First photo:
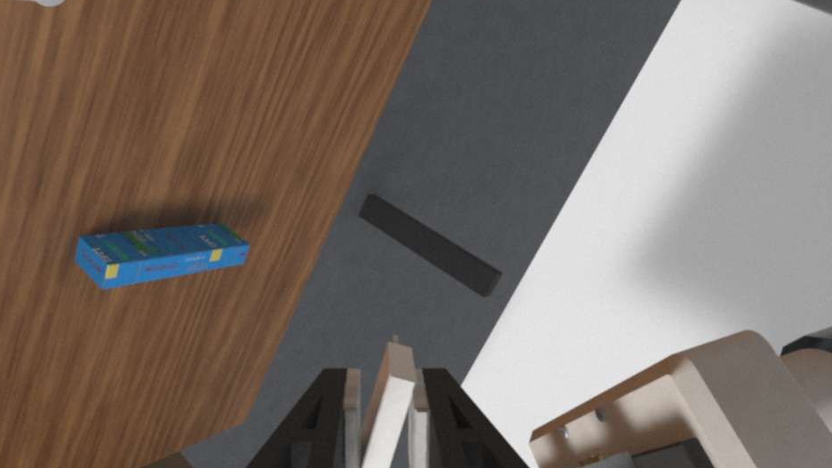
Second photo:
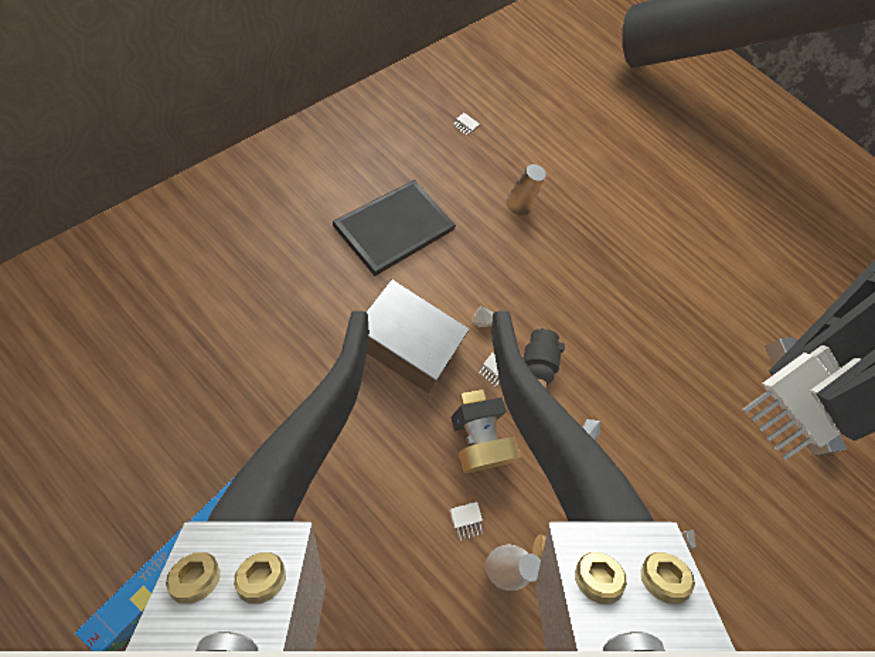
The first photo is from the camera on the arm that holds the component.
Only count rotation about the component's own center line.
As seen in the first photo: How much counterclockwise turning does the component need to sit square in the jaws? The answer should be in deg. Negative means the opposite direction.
16

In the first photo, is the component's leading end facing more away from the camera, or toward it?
away

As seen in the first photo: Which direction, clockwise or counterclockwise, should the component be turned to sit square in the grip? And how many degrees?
16° counterclockwise

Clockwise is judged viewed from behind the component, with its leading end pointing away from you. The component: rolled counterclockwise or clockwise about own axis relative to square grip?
clockwise

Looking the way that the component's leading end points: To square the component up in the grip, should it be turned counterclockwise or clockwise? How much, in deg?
16° counterclockwise
